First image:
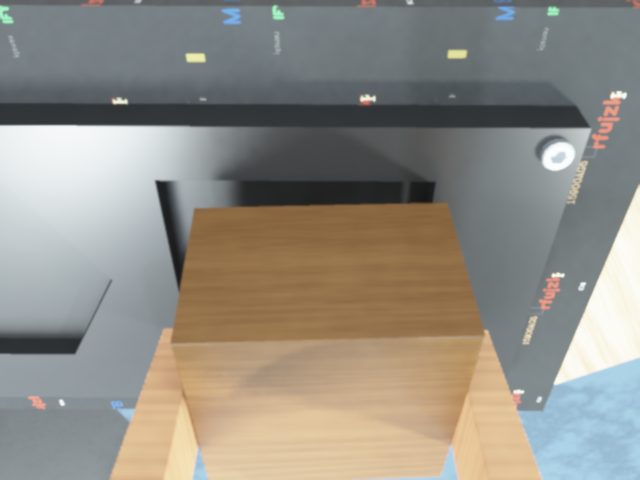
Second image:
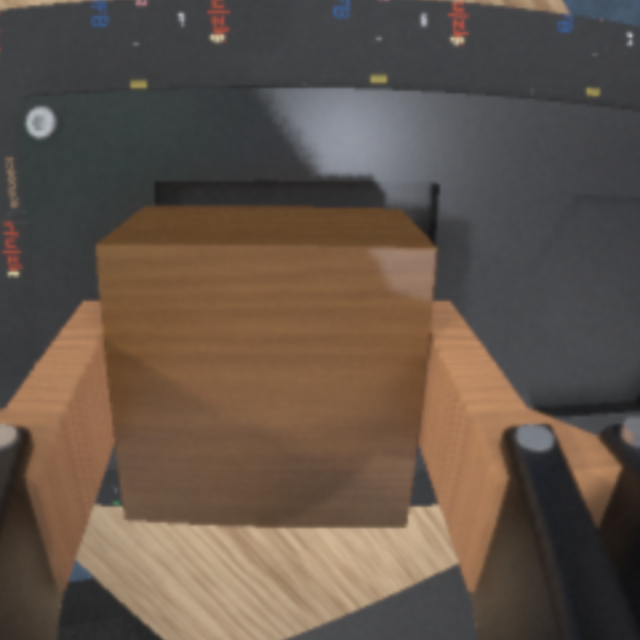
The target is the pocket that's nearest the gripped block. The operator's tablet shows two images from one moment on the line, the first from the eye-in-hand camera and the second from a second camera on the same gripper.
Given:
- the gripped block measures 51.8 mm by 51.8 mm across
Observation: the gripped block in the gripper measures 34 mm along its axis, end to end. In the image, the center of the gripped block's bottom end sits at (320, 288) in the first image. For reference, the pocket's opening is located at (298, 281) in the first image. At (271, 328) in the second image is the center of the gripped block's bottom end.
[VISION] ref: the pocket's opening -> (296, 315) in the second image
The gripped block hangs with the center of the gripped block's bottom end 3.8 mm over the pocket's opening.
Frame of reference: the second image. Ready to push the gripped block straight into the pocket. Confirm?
Not yet. Swing the gripped block's rear end 3° away from the camera, pivoting on its leading end. Shift the gripped block 5.6 mm right. Then push it straight in.
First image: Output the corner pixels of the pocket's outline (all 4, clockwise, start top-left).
(154, 180), (436, 181), (408, 358), (192, 357)
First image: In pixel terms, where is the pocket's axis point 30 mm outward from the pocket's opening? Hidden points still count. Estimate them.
(293, 385)
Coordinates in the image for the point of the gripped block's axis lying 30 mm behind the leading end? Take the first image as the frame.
(326, 402)
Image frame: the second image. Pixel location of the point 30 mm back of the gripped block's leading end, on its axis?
(265, 391)
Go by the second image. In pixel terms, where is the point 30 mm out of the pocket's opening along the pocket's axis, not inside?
(304, 382)
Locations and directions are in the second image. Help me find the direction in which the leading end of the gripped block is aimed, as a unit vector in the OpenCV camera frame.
[0.04, -0.30, 0.95]
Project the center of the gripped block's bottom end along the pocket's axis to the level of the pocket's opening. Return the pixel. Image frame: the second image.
(271, 321)
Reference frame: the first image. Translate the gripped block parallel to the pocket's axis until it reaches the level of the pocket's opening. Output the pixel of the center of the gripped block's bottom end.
(321, 277)
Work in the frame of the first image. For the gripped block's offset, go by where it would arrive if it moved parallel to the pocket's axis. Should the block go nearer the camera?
No
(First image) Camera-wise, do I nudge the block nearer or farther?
farther
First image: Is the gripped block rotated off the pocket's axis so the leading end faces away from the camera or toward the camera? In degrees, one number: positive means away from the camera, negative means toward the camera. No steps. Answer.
-3
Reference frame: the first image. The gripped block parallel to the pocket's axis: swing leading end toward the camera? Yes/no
no
